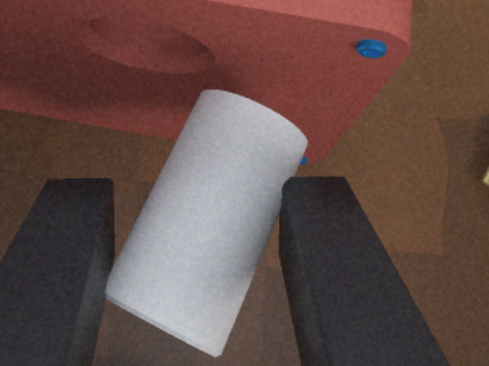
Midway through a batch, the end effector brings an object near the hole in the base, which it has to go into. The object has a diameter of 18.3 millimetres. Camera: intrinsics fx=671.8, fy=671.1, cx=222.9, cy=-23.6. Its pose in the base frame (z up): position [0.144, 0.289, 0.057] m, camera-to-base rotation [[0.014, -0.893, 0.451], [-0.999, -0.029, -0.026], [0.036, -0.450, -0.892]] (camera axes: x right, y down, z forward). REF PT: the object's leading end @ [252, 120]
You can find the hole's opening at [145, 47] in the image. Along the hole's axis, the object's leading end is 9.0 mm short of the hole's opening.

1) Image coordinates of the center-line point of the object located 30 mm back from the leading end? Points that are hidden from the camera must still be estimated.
[163, 314]
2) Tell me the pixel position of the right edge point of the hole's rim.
[202, 59]
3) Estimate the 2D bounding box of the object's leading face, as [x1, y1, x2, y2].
[200, 89, 307, 149]
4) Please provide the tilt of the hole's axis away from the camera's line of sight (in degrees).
71°
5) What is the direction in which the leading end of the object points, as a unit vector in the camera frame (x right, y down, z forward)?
[0.42, -0.79, 0.44]
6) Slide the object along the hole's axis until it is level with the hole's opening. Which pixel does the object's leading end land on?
[261, 66]
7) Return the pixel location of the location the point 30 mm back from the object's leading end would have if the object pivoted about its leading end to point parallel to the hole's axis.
[219, 334]
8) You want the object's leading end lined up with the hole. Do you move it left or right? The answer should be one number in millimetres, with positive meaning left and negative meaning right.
19.1
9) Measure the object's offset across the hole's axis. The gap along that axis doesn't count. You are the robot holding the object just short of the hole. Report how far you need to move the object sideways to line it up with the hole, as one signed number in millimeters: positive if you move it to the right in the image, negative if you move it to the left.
-19.1 mm
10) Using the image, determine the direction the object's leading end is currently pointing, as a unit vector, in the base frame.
[0.91, -0.41, -0.02]
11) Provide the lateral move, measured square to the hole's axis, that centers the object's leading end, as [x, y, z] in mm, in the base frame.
[3.0, 19.0, -0.9]
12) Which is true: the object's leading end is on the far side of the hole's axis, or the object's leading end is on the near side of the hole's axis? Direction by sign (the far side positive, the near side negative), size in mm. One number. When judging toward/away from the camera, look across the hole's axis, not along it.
-2.0
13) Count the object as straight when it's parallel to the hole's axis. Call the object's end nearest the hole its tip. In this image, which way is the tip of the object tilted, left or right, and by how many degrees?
Right, 15 degrees
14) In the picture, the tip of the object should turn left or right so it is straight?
left
